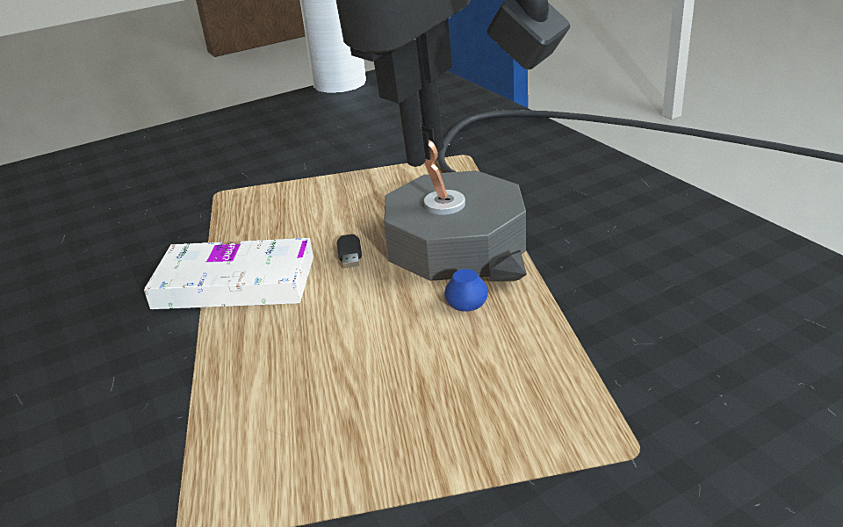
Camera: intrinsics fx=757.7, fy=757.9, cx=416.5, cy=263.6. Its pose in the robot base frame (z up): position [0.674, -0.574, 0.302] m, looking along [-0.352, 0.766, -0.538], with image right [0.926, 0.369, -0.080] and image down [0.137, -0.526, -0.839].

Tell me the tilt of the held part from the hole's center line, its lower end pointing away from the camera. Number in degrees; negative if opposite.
2.3
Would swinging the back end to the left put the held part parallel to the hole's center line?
No
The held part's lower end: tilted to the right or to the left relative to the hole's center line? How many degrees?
Right, 15.4°
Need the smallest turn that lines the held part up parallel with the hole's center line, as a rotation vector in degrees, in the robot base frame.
[-8, 14, 0]
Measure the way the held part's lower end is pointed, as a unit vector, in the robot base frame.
[0.23, 0.13, -0.96]
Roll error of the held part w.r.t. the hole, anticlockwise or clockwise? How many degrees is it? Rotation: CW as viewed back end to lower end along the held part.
Unclear from this view: somewhere between 35.0° clockwise and 5.0° anticlockwise. I'd look again from closer, or from another side.
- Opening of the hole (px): (444, 198)
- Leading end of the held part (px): (444, 198)
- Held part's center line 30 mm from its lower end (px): (430, 164)
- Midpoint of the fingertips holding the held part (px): (425, 155)
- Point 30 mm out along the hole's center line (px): (441, 161)
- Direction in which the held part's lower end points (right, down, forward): [0.34, 0.77, 0.54]
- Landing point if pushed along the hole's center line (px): (444, 198)
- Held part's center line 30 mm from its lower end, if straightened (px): (441, 161)
